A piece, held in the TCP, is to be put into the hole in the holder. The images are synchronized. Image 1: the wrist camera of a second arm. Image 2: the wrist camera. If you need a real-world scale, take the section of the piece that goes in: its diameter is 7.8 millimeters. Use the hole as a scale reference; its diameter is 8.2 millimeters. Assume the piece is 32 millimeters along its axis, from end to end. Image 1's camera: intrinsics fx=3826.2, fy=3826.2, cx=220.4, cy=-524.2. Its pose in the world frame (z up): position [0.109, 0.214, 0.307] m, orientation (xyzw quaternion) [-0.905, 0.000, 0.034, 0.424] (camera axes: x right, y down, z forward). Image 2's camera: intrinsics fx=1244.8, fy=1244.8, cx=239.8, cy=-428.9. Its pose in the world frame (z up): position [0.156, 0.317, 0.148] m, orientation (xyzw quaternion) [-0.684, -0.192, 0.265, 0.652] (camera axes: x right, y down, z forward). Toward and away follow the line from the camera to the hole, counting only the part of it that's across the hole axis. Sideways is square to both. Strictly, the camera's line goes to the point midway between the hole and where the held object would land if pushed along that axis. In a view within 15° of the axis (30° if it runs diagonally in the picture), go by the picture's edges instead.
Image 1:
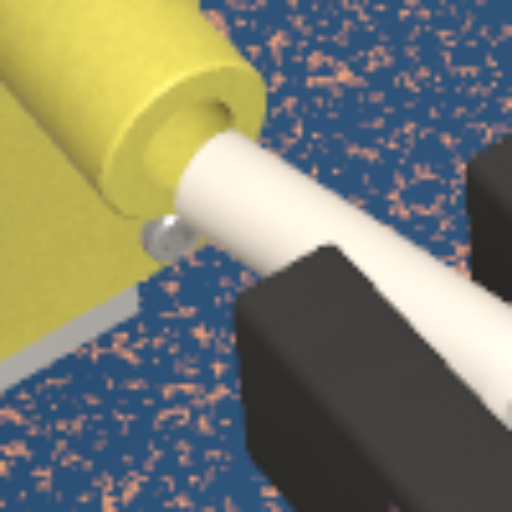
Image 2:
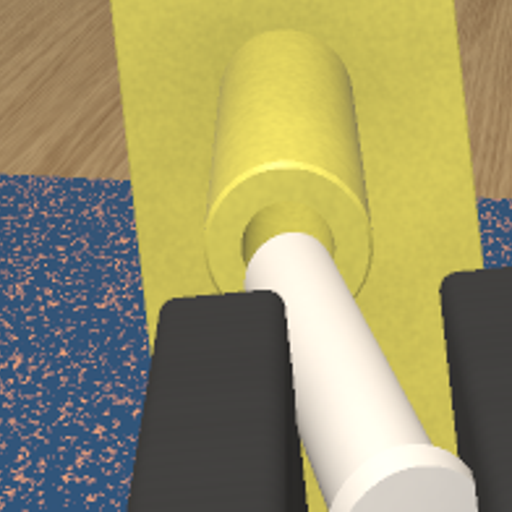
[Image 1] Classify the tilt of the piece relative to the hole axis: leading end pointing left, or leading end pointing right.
Left
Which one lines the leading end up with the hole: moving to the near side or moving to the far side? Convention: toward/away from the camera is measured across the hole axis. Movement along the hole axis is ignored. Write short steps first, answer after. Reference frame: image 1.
Image 1: leading end at (210, 177), hole at (187, 144)
Image 2: leading end at (289, 279), hole at (288, 248)
Let g be the gap along the axis, d the offset away from image 1's camera, and s the offset to the right in image 1
s ≈ -0.4 mm
In image 1 it looks 3.0 mm out along the axis: 0.82 g + 0.57 d = 3.0
In image 2 it looks 0.1 mm across the axis (right is positive): 0.47 d + 0.88 s = 0.1
Solving: g = 3.0 mm, d = 1.0 mm
So: Near side
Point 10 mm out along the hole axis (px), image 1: (264, 228)
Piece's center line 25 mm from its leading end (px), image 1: (472, 348)
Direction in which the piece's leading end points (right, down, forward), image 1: [-0.74, -0.38, 0.56]
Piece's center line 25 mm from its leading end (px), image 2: (382, 480)
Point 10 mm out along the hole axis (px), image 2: (289, 318)
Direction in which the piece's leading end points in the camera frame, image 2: [-0.20, 0.03, 0.98]
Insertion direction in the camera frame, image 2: [0.03, -0.01, 1.00]
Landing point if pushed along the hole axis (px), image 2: (289, 259)
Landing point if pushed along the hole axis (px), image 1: (188, 153)
